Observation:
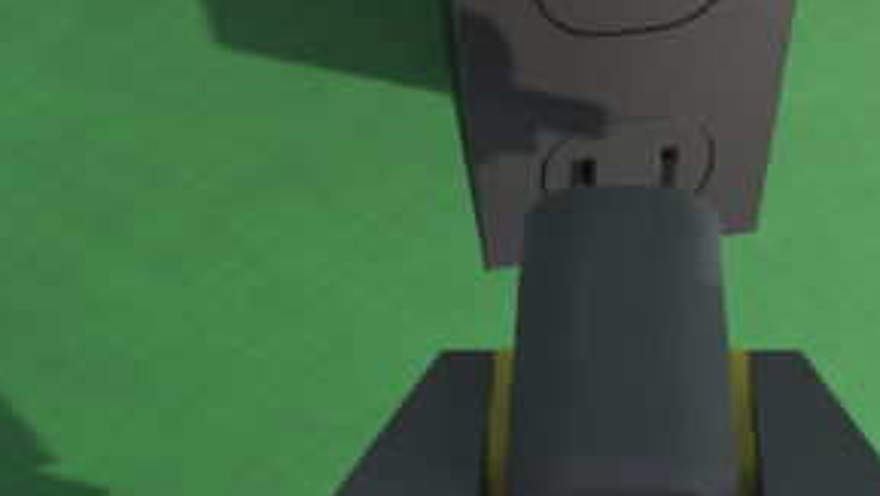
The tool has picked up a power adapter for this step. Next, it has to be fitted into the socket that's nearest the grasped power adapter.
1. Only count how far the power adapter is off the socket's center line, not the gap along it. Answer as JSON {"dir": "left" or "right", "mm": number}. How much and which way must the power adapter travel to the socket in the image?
{"dir": "right", "mm": 1}

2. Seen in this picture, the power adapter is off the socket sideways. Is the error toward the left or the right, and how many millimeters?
Toward the left, 1 mm

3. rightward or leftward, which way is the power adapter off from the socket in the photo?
leftward

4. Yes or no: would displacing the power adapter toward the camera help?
No

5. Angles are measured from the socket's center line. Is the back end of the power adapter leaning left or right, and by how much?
Left, 11°

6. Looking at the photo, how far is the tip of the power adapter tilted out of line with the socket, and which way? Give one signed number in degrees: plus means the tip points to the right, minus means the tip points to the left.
11°

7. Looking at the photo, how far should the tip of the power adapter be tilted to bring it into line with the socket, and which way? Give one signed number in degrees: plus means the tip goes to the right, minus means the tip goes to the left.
-11°

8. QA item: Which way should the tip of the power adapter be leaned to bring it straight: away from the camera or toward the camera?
The tip should be leaned 5° toward the camera.

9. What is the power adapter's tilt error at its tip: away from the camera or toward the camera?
The tip is off by 5° away from the camera.

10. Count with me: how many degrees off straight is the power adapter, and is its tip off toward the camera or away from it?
5 degrees, away from the camera.
